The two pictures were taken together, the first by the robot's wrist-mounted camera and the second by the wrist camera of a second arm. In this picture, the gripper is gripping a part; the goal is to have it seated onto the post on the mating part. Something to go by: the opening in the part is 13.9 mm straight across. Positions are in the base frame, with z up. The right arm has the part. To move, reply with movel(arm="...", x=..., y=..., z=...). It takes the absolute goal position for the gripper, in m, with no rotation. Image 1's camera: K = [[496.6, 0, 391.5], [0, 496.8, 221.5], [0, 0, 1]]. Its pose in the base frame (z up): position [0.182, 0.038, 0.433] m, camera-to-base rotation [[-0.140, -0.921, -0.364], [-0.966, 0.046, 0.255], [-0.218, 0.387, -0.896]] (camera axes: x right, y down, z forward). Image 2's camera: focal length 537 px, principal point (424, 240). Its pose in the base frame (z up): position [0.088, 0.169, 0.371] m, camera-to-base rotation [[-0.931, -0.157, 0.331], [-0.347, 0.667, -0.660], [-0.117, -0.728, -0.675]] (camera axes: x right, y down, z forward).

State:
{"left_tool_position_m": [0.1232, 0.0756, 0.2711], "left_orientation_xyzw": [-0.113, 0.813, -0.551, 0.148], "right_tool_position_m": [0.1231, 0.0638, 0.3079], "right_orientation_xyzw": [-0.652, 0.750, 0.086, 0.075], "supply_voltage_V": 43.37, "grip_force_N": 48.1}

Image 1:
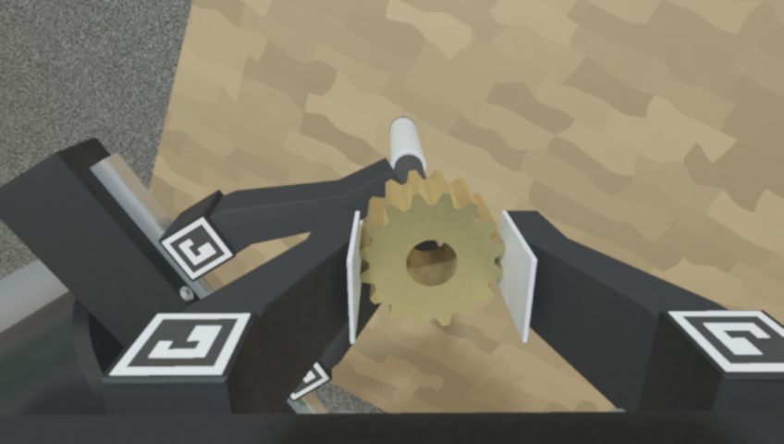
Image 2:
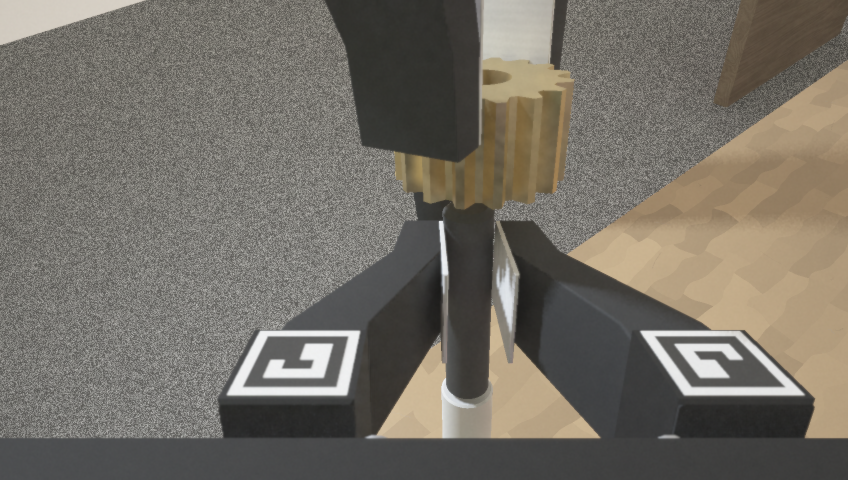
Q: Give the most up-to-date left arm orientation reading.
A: [-0.113, 0.813, -0.551, 0.148]

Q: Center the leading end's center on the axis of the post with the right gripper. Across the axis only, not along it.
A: movel(arm="right", x=0.1248, y=0.0663, z=0.3085)
